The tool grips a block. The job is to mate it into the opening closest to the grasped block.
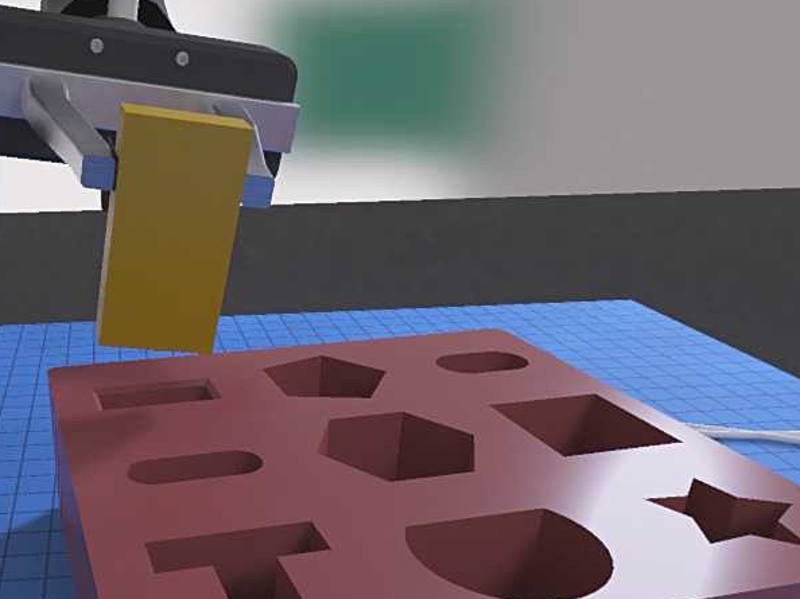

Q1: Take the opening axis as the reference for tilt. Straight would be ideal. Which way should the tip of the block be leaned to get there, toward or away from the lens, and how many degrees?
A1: Toward the lens, 5°

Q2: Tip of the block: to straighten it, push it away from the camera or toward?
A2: Toward

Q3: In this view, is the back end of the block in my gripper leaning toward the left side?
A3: No

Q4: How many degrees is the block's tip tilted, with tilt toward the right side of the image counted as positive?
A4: -9°

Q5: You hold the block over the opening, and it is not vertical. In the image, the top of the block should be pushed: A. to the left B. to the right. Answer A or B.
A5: A

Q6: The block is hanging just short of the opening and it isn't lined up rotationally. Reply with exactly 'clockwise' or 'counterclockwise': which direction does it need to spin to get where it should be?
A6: counterclockwise

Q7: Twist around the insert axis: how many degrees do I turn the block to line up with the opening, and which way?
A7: 3°, counterclockwise

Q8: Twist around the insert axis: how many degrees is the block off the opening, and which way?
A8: 3°, clockwise
